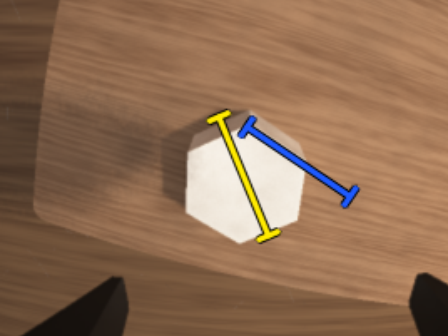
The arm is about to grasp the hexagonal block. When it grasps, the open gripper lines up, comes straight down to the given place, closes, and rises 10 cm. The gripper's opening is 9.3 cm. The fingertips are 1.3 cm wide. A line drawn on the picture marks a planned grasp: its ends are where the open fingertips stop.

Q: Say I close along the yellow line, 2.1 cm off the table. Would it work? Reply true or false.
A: true
